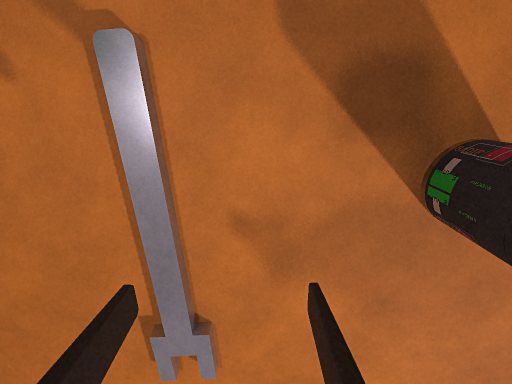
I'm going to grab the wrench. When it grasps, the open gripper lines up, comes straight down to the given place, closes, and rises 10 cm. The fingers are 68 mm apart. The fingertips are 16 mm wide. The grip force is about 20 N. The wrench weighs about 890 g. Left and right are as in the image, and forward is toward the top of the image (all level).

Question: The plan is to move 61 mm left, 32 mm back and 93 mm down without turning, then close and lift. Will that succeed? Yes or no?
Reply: Yes

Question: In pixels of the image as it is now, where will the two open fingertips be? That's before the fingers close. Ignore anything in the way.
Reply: (119, 244) and (205, 243)
